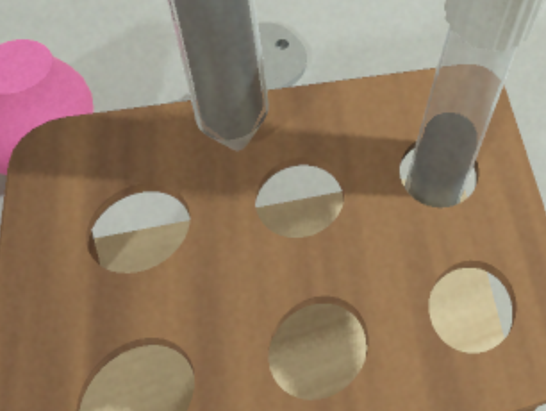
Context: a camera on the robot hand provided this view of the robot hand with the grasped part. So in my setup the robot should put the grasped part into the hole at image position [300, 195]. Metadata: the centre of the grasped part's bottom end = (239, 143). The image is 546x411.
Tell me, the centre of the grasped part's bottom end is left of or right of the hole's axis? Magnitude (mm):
left, 10 mm
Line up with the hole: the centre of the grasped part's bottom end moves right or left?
right
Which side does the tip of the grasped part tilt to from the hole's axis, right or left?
right
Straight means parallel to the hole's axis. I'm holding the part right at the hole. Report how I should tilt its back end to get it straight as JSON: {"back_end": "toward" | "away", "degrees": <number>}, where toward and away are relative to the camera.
{"back_end": "toward", "degrees": 2}
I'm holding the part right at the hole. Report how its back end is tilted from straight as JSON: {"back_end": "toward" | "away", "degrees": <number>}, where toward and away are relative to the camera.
{"back_end": "away", "degrees": 2}
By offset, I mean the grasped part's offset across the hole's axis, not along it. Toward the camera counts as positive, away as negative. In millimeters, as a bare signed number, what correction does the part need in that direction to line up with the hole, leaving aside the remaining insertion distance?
7
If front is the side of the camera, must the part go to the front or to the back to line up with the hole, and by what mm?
To the front, 7 mm.
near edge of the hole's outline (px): (299, 237)
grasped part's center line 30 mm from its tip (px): (215, 19)
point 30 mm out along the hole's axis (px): (313, 87)
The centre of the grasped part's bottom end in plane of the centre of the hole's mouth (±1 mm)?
no
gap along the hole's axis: 4 mm
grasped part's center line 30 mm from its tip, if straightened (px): (240, 24)
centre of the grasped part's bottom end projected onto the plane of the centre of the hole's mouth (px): (238, 157)
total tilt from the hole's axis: 6 degrees
